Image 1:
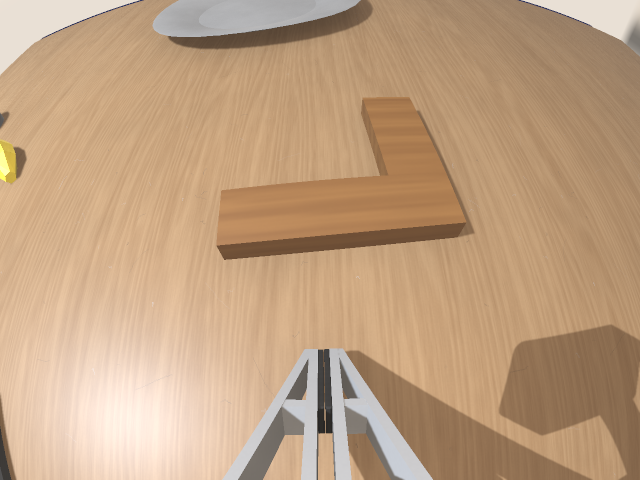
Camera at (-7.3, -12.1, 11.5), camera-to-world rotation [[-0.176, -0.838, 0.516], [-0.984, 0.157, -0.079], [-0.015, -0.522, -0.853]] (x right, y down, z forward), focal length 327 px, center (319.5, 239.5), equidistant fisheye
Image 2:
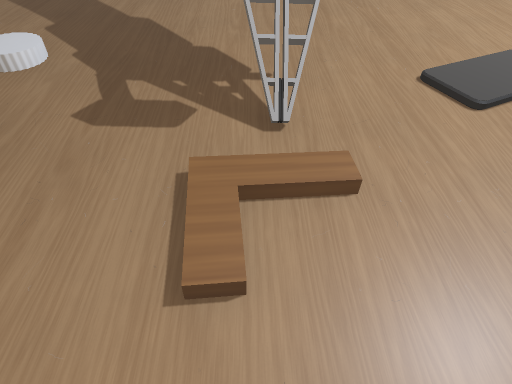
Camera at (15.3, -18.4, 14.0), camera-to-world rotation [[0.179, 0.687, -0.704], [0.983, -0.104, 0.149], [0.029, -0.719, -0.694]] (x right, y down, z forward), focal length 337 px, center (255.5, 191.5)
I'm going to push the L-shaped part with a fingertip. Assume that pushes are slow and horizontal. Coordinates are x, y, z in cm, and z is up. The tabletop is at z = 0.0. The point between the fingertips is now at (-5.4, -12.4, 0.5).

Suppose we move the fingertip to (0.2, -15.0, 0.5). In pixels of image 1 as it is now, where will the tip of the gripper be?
(360, 214)

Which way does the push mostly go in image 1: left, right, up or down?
up

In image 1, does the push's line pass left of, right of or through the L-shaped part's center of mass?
Through it

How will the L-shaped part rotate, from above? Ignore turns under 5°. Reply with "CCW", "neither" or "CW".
neither
